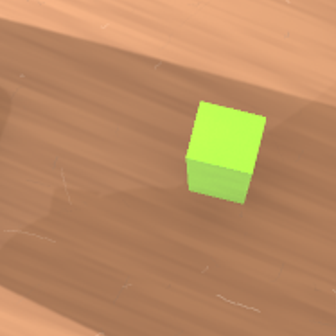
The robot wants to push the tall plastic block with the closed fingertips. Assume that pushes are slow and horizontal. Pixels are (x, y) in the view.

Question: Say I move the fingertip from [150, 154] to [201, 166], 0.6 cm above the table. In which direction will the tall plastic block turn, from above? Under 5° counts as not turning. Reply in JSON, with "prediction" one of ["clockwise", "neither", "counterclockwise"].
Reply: {"prediction": "neither"}
